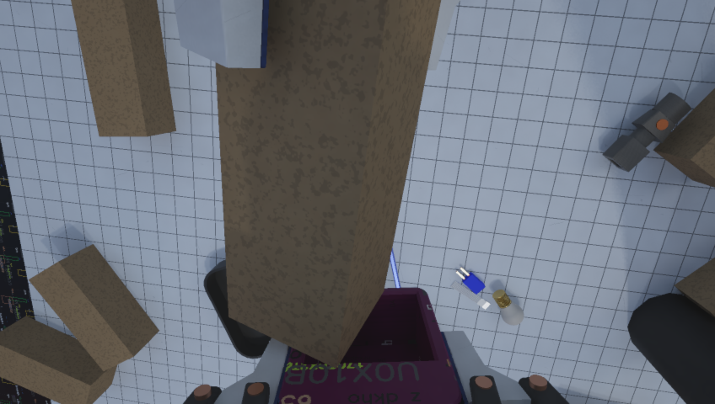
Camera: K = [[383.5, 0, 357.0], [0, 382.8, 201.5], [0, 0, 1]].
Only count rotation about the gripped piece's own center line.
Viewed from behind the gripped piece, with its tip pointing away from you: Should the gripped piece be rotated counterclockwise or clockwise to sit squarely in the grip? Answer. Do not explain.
clockwise
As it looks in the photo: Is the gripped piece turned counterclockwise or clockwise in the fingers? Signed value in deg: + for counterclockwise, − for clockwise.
22
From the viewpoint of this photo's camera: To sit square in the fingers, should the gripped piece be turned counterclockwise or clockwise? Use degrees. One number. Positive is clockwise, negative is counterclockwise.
22
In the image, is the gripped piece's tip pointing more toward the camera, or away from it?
away
